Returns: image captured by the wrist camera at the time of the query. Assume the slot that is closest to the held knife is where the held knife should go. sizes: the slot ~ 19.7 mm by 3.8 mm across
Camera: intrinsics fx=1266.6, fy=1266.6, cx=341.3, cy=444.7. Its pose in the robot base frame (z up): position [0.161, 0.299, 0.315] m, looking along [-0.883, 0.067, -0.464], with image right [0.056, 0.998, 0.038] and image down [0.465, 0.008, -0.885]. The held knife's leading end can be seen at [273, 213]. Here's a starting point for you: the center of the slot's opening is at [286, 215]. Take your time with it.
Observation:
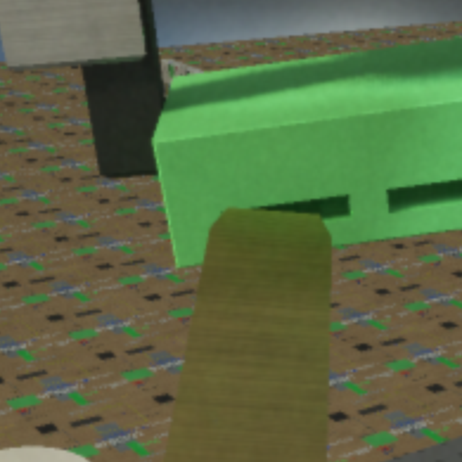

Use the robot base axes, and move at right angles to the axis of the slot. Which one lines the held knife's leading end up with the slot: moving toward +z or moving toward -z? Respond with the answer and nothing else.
-z
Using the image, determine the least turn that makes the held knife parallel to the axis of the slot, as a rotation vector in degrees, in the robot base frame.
[0, -9, 3]
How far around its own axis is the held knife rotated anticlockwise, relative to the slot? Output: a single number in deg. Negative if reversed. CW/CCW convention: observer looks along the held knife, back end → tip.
-12
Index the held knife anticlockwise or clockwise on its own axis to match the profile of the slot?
anticlockwise
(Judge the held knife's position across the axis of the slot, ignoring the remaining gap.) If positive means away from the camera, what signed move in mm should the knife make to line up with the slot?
+2.1 mm
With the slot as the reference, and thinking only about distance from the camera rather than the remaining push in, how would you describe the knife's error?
Closer to the camera than the target
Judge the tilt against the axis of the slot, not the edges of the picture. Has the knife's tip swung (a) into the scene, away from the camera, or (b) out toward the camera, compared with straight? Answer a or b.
b
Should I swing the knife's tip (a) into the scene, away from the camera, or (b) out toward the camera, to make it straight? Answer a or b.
a
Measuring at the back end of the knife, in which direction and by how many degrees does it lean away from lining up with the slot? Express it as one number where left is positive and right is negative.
+4°
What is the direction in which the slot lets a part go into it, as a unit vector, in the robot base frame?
[-1.00, 0.00, -0.02]
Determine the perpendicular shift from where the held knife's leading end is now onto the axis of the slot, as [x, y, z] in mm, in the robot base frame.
[0.0, 2.1, -2.0]
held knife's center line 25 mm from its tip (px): [264, 296]
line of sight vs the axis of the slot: 16 degrees
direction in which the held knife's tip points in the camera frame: [0.00, -0.59, 0.81]
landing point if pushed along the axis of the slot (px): [273, 202]
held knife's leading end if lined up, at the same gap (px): [287, 226]
